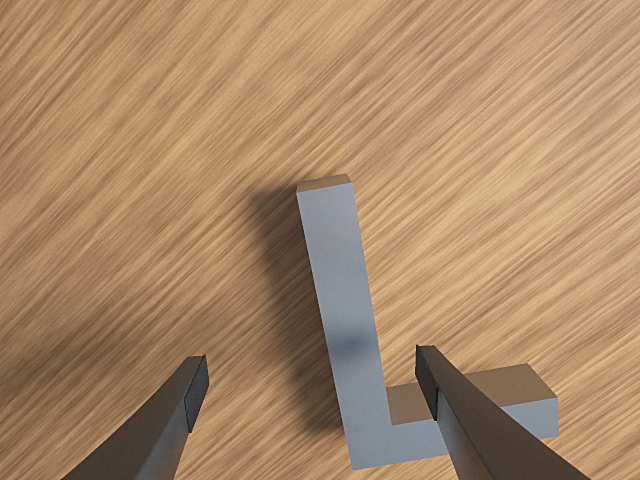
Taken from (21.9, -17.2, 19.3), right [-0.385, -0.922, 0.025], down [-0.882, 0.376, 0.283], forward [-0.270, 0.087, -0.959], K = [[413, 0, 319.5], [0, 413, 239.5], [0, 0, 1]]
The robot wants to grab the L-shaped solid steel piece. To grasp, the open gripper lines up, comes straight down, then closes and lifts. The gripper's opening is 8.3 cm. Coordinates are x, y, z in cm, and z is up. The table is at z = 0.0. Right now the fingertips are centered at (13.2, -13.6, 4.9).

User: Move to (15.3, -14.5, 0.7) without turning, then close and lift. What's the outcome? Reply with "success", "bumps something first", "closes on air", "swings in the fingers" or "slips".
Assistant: swings in the fingers
